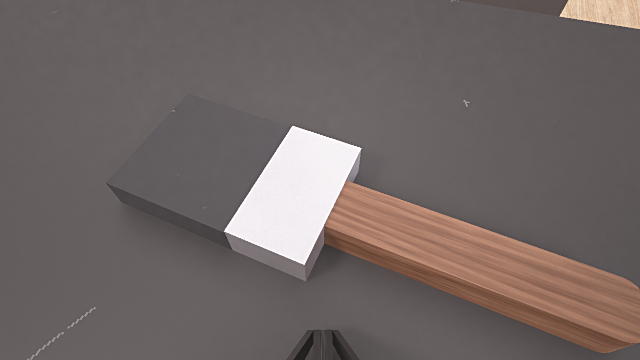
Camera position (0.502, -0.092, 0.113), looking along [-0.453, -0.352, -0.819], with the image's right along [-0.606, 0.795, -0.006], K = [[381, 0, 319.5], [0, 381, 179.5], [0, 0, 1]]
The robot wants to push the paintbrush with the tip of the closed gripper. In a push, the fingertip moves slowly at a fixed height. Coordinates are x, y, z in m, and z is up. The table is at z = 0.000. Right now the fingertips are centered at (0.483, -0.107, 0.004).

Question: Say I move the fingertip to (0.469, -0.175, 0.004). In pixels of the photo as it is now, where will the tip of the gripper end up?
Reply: (192, 179)

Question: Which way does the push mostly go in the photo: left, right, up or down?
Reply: up

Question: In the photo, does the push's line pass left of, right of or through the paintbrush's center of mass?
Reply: Left of it

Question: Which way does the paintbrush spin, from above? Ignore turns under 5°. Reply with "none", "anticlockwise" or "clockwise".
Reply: clockwise

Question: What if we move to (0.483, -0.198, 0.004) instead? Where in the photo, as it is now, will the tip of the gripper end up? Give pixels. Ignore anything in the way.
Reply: (118, 172)
